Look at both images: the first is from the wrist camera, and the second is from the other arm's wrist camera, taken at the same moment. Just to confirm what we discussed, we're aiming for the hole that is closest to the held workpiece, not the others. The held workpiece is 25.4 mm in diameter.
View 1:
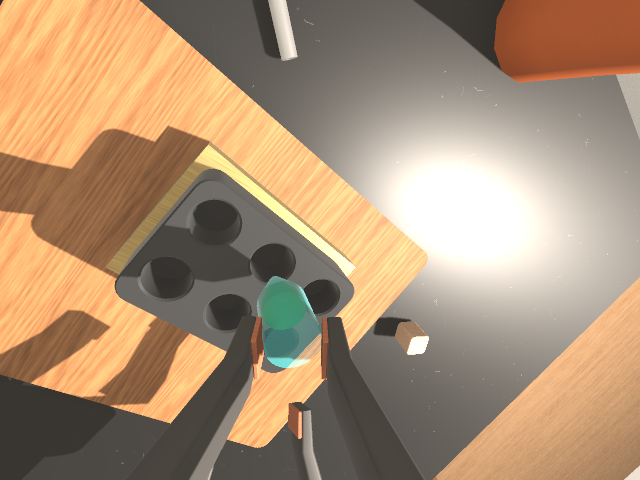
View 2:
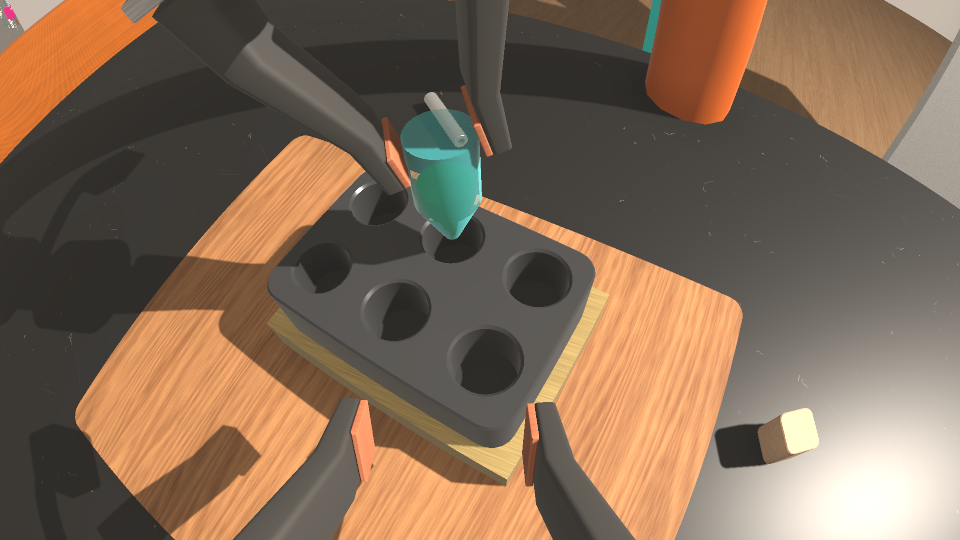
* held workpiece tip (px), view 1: [274, 280]
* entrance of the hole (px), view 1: [272, 264]
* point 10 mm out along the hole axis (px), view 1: [274, 272]
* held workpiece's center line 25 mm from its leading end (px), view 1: [282, 305]
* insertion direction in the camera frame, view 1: [-0.27, -0.35, 0.90]
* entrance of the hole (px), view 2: [451, 236]
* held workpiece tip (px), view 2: [452, 233]
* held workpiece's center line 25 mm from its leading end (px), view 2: [447, 192]
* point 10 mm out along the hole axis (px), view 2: [450, 221]
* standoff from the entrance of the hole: 9.6 mm
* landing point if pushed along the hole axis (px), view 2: [454, 246]
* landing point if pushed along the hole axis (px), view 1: [272, 273]
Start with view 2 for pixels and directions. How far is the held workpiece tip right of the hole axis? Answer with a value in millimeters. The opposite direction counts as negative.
0.3
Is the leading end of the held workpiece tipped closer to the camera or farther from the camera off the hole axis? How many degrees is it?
0 degrees
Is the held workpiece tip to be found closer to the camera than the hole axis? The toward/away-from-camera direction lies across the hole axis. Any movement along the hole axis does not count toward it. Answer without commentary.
yes
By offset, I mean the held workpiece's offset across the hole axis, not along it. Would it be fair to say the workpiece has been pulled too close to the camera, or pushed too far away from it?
pulled
